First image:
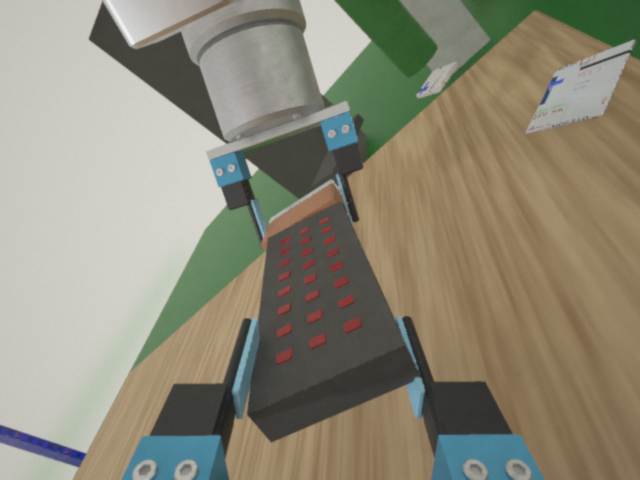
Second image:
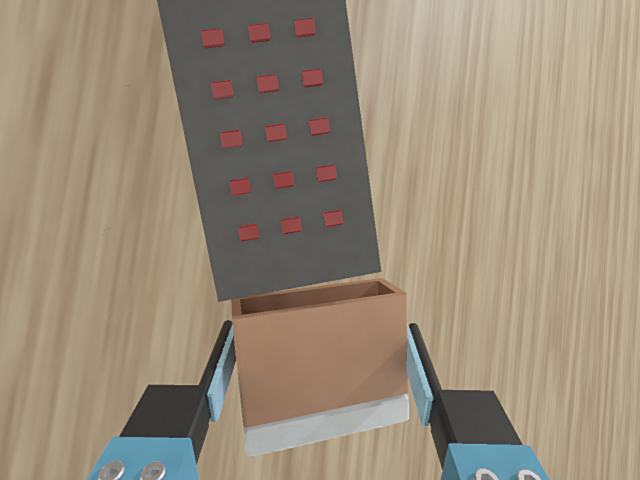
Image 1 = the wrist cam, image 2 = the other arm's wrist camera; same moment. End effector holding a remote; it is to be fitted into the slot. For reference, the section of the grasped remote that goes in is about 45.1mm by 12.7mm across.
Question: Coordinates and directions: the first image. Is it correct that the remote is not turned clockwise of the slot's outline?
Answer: No
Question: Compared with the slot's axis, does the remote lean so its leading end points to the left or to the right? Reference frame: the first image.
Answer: left
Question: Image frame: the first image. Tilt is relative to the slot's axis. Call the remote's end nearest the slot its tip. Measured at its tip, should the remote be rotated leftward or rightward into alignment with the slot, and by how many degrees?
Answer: Rightward, 5°
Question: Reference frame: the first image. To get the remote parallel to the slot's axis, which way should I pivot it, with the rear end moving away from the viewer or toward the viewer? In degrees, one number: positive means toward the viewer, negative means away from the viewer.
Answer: -1
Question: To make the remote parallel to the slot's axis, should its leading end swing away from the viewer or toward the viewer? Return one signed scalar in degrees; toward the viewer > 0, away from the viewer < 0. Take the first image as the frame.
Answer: 1
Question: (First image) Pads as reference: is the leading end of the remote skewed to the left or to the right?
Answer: left
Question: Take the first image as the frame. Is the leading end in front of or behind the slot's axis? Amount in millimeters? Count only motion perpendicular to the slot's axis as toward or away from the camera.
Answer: in front, 6.8 mm
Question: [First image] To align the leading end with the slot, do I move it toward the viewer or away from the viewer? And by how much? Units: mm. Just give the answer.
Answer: away, 6.8 mm
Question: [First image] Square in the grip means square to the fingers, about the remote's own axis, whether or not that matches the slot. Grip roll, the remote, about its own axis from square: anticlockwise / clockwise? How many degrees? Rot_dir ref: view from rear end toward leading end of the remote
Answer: anticlockwise, 26 degrees
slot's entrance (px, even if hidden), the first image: (305, 234)
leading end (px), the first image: (308, 229)
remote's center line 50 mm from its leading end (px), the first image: (315, 273)
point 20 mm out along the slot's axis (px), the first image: (303, 250)
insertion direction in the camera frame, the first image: [0.02, -0.41, 0.91]
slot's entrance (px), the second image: (317, 296)
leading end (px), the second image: (299, 281)
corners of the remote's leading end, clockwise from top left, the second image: (224, 289), (369, 262), (381, 272), (218, 302)
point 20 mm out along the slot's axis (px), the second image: (313, 231)
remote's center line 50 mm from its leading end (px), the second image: (270, 102)
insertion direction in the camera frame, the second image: [0.06, 0.98, 0.17]
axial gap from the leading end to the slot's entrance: 6.6 mm
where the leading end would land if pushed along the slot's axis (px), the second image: (301, 302)
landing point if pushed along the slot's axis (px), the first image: (309, 224)
